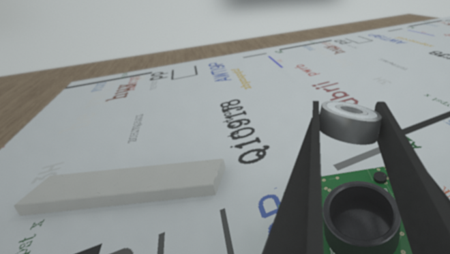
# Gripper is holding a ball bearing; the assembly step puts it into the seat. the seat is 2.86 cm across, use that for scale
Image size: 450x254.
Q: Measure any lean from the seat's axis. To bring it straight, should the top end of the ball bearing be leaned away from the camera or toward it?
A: Lean it 15 degrees toward the camera.

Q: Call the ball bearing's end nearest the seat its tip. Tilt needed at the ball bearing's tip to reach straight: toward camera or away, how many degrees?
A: Away, 15°

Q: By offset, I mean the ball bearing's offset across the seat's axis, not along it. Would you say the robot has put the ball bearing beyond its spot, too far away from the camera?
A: Yes

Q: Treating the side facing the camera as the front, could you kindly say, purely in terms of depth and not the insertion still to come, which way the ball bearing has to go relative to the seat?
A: Toward the front

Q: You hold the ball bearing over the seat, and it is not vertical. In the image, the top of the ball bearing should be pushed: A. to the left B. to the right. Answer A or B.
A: A

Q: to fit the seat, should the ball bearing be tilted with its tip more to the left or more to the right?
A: right

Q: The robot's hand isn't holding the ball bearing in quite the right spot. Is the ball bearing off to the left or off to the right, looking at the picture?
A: It's off to the left.
